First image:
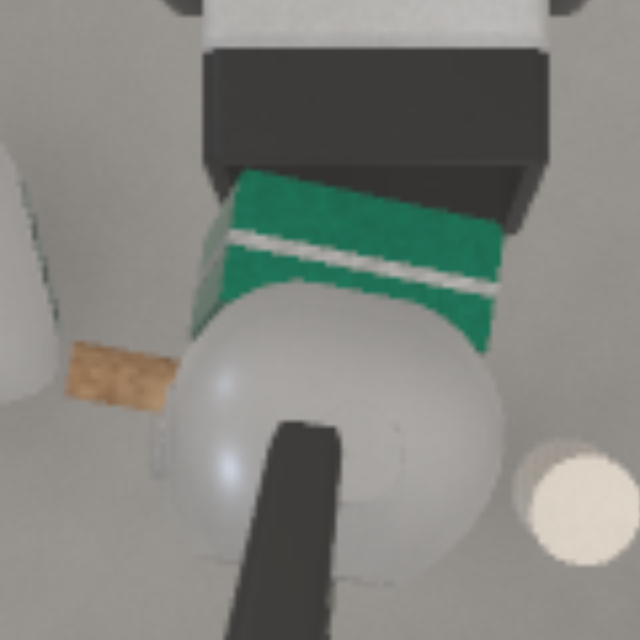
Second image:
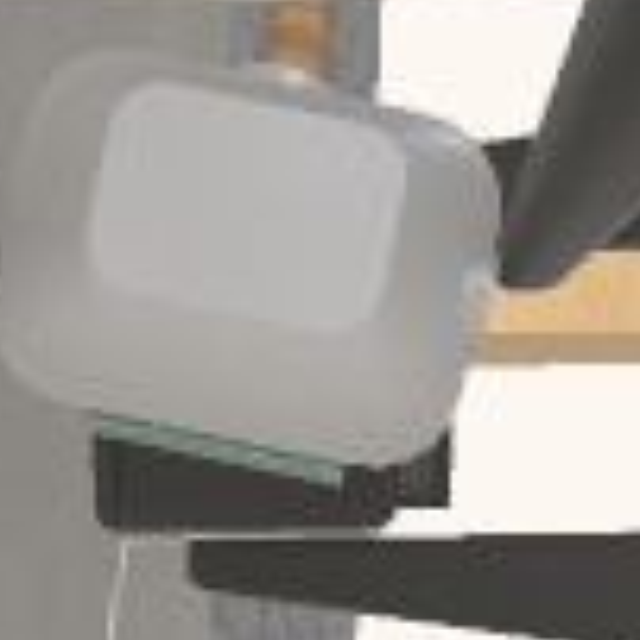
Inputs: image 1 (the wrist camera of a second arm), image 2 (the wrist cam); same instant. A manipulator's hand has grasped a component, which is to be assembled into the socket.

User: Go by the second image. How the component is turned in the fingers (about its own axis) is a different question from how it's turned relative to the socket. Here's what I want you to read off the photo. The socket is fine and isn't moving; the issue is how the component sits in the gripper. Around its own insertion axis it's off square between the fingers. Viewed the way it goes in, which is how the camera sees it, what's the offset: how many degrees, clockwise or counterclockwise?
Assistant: 12 degrees clockwise
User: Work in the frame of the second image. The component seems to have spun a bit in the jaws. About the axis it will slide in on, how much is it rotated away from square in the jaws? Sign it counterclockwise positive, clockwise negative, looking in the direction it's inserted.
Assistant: -12°
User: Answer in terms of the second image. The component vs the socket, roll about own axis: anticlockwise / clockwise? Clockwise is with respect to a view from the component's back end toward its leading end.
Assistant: Clockwise
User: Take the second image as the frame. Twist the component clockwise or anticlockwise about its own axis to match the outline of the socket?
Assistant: Anticlockwise
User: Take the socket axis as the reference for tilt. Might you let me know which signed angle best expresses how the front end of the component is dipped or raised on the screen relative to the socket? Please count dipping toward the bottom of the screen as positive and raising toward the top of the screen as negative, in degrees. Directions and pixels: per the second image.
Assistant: +9°
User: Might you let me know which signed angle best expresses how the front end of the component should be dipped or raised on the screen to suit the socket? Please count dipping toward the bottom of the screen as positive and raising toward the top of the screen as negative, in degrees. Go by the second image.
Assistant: -9°
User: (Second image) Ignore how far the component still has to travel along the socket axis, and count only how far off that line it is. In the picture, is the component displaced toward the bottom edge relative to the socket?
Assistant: No
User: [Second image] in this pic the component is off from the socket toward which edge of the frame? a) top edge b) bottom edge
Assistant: a
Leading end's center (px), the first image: (347, 224)
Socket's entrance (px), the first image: (375, 202)
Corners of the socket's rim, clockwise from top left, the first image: (224, 165), (527, 165), (501, 233), (248, 233)
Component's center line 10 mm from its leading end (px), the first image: (329, 335)
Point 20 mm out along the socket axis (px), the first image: (375, 428)
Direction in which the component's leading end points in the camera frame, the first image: [0.15, -0.99, 0.05]
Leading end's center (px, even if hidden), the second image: (243, 340)
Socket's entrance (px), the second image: (245, 372)
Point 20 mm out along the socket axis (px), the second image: (241, 337)
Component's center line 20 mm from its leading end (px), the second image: (245, 261)
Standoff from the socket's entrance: 1.9 mm
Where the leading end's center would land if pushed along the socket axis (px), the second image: (244, 343)
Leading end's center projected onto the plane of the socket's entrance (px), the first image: (347, 202)
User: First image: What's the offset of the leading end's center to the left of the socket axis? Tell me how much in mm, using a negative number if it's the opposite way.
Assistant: 2.5
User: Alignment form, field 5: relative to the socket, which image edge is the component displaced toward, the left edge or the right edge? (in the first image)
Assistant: Left edge
